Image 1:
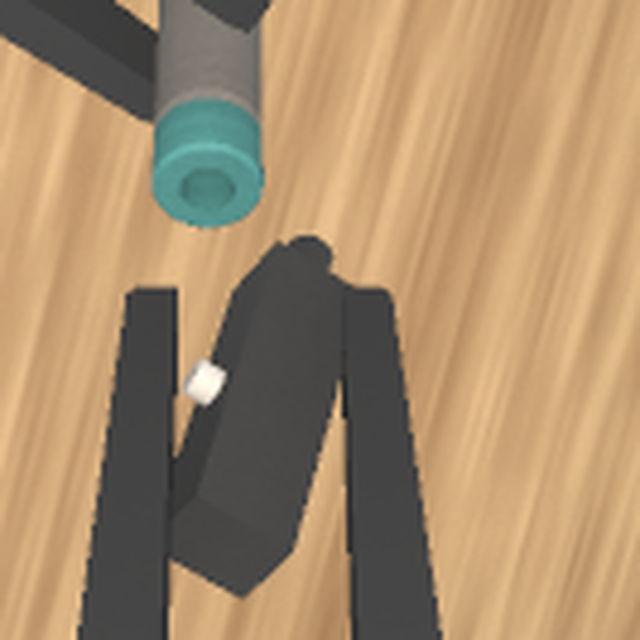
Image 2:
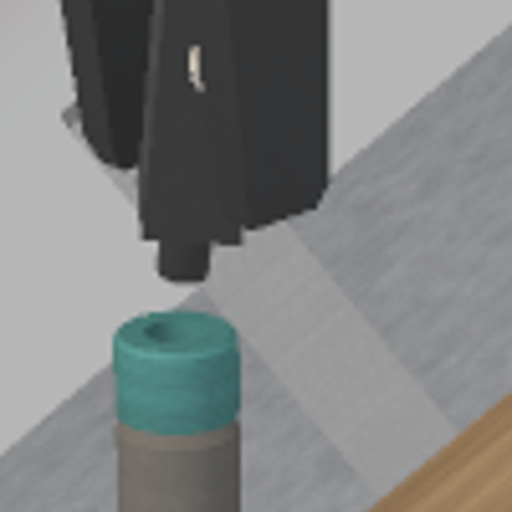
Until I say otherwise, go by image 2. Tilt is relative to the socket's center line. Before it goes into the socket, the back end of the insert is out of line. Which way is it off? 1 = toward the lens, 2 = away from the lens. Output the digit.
1

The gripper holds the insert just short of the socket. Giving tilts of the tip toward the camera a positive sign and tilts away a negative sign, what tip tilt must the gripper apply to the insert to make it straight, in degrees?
+10°

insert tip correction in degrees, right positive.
6

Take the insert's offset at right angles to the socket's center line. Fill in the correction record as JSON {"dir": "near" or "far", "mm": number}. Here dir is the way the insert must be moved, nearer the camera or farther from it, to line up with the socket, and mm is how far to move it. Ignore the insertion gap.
{"dir": "near", "mm": 9.5}
